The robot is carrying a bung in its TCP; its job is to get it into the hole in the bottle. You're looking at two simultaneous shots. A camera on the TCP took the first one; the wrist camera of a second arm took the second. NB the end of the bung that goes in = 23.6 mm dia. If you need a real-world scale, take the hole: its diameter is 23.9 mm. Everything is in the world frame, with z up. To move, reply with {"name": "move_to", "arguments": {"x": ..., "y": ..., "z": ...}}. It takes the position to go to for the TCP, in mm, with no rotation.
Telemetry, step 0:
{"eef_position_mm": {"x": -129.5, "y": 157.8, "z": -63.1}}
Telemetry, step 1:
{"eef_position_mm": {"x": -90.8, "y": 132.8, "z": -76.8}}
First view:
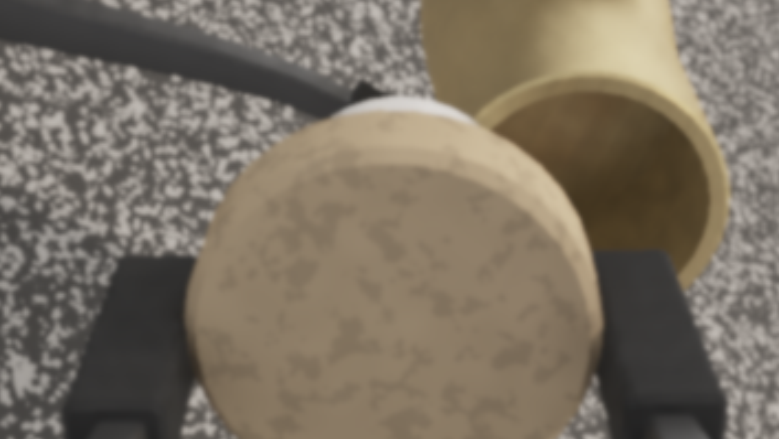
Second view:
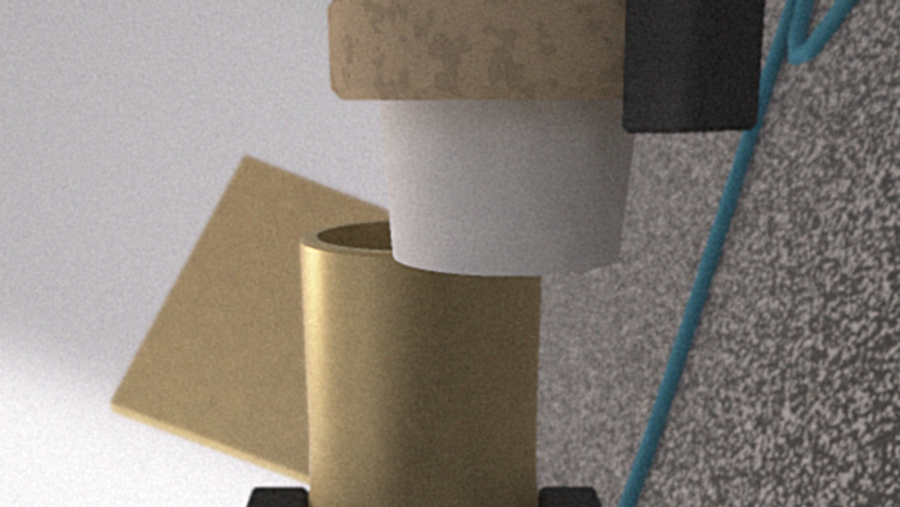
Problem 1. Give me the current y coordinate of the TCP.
132.8

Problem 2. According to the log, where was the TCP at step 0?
{"x": -129.5, "y": 157.8, "z": -63.1}
